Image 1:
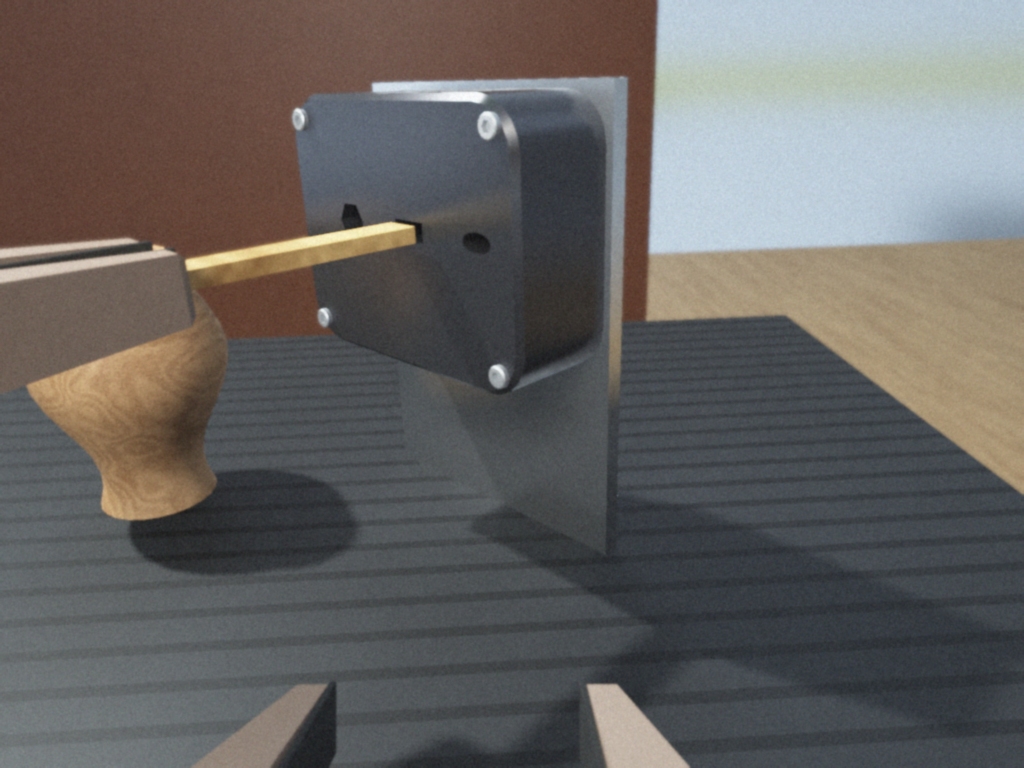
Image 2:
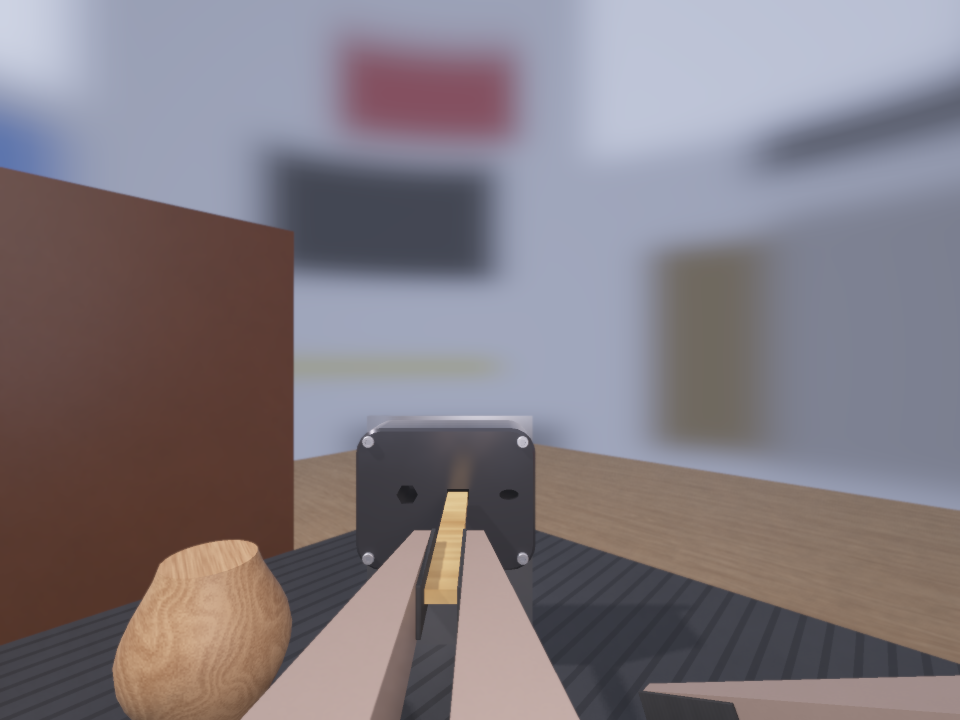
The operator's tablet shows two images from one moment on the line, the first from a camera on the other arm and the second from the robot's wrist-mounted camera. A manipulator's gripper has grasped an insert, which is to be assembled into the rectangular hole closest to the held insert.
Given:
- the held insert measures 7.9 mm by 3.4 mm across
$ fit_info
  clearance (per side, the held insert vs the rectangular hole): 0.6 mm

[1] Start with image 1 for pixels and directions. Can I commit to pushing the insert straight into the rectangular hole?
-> Yes. It's lined up and straight, so slide it straight in.
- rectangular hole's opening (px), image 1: [408, 231]
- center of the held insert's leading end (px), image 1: [403, 232]
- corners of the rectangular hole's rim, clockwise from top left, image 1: [394, 218], [421, 223], [423, 244], [396, 239]
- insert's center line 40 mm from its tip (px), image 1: [219, 268]
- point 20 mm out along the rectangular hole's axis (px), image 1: [326, 247]
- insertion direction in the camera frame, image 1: [0.70, -0.28, 0.65]
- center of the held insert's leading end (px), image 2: [457, 495]
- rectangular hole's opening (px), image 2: [458, 494]
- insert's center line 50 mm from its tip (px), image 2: [449, 550]
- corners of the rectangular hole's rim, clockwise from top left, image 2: [446, 489], [469, 489], [469, 500], [446, 500]
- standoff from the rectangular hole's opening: 2 mm
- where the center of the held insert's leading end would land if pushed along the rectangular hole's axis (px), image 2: [458, 494]
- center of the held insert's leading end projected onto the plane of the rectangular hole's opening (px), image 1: [408, 231]
